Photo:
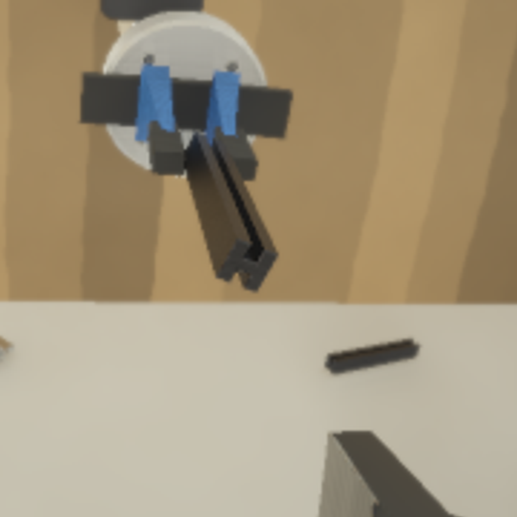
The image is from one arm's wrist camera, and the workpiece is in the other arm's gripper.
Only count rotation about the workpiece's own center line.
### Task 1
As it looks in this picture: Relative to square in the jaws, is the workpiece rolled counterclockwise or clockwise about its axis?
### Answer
clockwise
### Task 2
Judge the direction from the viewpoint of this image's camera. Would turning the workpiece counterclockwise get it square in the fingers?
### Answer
yes
